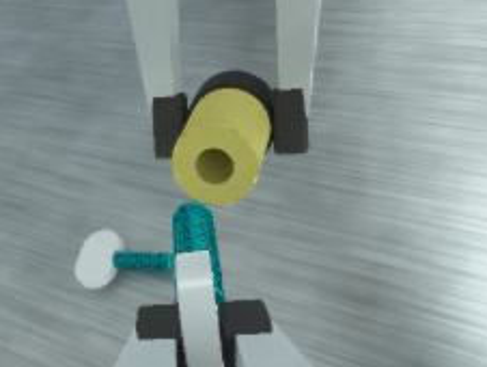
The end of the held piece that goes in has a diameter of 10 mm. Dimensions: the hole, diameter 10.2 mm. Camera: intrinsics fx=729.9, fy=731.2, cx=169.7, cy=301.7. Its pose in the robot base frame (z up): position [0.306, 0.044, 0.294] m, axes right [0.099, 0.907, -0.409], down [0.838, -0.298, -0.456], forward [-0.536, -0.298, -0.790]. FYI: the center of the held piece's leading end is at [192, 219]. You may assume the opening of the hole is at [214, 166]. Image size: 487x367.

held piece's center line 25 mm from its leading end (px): [198, 277]
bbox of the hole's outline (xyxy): [195, 148, 234, 184]
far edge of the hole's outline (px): [208, 182]
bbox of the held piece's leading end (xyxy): [172, 201, 213, 237]
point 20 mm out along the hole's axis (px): [200, 203]
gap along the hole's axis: 2.41 cm
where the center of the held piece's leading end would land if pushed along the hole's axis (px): [210, 173]
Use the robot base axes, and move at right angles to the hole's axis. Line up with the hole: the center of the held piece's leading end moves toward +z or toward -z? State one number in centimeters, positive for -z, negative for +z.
-0.15
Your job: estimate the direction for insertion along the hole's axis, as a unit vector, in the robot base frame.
[-0.88, 0.14, -0.44]
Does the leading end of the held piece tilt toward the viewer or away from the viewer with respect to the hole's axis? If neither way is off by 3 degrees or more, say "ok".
away
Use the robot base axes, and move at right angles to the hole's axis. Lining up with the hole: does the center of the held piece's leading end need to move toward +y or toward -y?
+y
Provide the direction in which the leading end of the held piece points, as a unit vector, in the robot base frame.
[-0.92, -0.09, -0.38]
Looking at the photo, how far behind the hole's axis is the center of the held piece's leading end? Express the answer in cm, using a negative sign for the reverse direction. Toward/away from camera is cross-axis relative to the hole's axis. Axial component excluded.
0.23
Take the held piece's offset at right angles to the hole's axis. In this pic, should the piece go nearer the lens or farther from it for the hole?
Nearer
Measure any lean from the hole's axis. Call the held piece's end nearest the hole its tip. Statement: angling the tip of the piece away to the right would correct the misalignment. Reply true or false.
true
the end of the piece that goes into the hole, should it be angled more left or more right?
right
